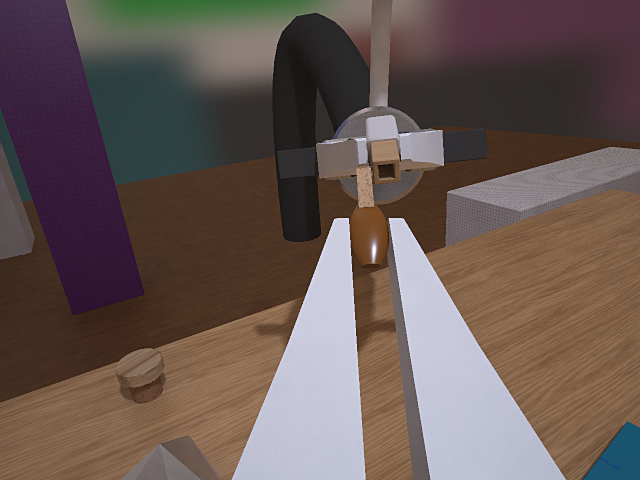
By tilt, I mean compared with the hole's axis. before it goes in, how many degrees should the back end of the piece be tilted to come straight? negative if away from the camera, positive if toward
+19°

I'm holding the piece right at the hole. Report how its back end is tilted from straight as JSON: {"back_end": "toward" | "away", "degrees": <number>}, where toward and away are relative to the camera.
{"back_end": "away", "degrees": 19}

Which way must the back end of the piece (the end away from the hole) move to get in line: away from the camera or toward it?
Toward it

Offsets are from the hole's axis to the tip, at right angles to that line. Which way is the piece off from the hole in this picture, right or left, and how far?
Left, 8 mm

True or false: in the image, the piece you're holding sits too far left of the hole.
True

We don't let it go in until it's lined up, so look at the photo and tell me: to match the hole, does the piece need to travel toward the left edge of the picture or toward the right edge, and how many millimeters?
Toward the right edge, 8 mm
